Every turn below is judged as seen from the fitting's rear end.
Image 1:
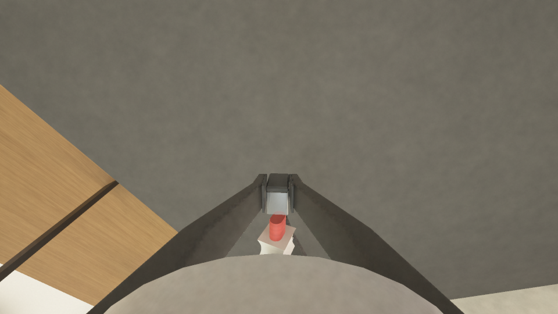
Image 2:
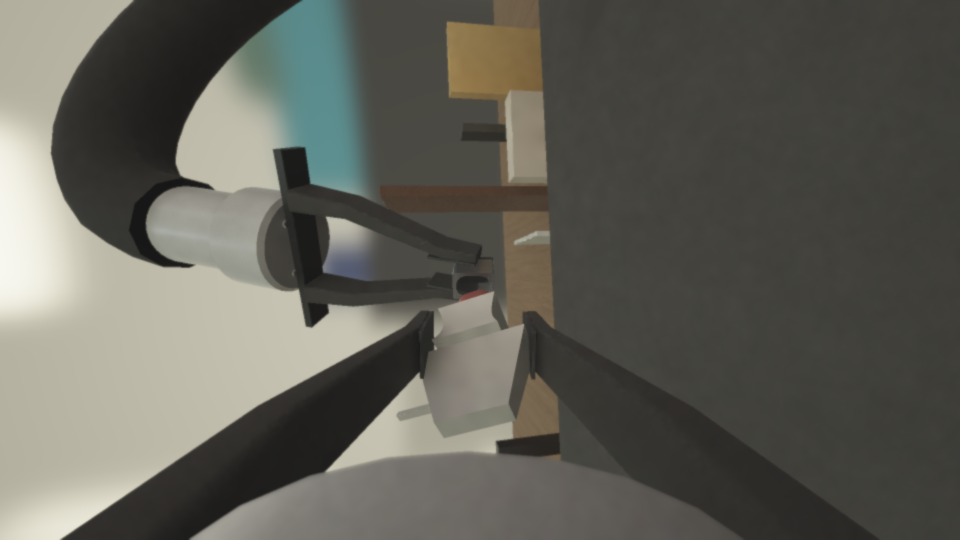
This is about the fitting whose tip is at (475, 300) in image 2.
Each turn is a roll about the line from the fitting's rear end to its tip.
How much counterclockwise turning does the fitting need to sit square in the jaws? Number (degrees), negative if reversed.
-20.1
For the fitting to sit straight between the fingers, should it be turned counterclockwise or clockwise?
Clockwise
